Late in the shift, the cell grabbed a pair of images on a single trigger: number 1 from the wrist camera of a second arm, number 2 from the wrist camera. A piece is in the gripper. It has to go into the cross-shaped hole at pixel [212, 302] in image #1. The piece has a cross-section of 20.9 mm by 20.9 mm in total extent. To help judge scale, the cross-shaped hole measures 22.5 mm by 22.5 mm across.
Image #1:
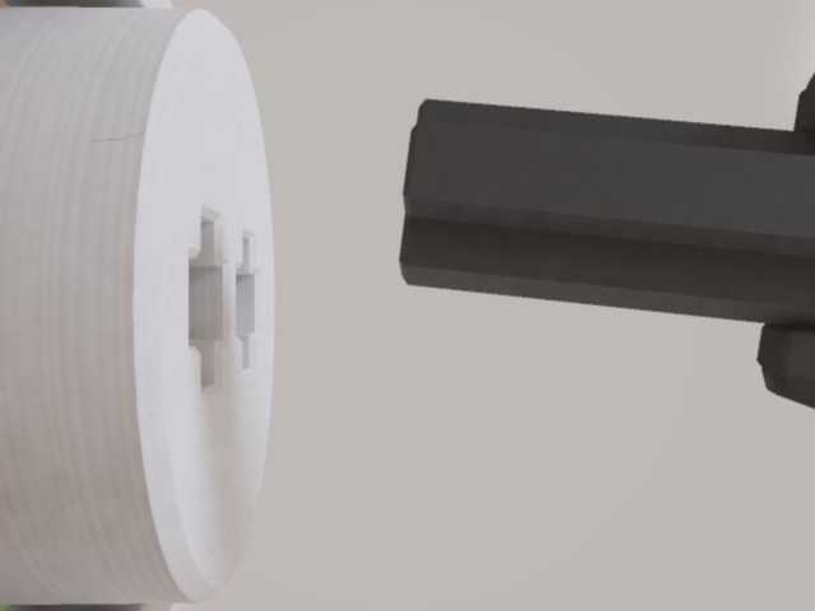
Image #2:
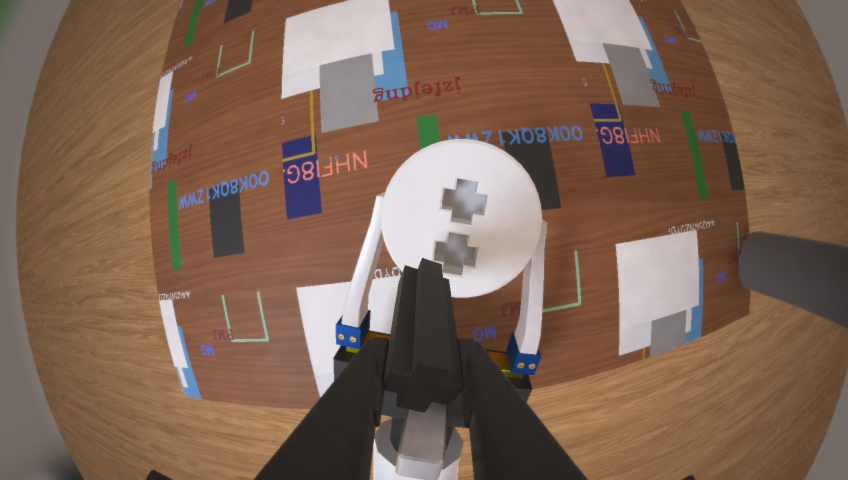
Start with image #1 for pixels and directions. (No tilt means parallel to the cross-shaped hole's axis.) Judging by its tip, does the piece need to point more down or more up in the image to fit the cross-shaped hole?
down
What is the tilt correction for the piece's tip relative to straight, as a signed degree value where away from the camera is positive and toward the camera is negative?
-6.4°
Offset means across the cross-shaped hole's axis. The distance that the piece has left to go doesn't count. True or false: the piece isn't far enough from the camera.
True
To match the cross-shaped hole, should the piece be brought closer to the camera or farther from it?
Farther
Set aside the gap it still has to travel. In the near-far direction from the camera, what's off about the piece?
It's too near the camera.
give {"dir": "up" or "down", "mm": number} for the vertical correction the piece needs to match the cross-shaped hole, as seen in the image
{"dir": "down", "mm": 14}
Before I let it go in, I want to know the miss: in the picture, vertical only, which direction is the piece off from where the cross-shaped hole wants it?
Up
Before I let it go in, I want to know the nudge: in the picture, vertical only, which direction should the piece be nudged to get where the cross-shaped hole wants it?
Down
